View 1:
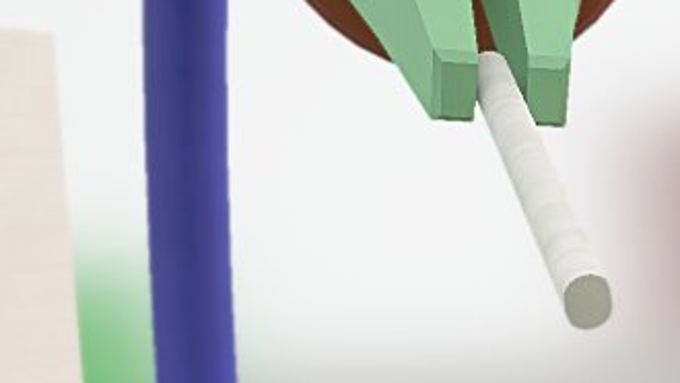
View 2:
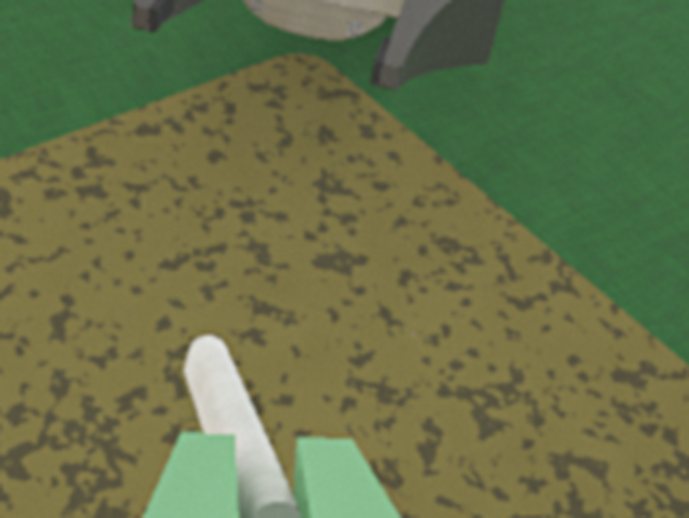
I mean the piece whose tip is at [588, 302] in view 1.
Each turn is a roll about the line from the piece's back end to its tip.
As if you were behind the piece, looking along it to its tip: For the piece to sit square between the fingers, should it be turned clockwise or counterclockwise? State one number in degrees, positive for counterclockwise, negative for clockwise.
13
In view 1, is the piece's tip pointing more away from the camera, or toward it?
Toward
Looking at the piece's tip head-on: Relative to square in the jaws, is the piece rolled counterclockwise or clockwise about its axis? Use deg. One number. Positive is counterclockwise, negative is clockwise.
13
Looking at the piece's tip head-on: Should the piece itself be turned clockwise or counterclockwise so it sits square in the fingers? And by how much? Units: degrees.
Clockwise, 13 deg
